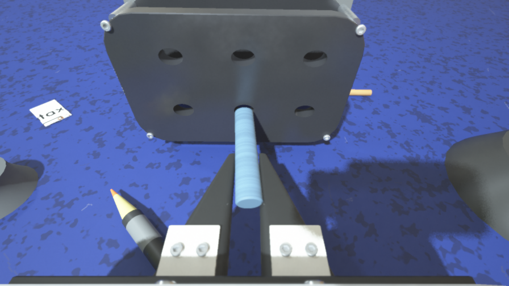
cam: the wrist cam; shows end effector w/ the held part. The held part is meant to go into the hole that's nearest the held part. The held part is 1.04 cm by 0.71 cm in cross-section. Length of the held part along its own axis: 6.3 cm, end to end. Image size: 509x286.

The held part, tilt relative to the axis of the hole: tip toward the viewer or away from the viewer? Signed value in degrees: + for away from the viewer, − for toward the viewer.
5.0
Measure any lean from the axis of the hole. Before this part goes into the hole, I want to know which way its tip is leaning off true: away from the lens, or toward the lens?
Away from the lens
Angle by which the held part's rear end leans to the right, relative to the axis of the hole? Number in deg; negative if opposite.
3.4
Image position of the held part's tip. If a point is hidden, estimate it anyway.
(244, 112)
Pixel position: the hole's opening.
(244, 110)
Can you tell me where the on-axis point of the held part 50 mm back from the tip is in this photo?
(247, 177)
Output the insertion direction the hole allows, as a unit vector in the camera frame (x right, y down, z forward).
[0.00, -0.70, 0.71]
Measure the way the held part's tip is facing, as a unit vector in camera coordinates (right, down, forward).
[-0.06, -0.64, 0.77]
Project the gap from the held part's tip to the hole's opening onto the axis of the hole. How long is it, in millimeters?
2.2 mm
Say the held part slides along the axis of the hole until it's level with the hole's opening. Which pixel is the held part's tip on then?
(244, 109)
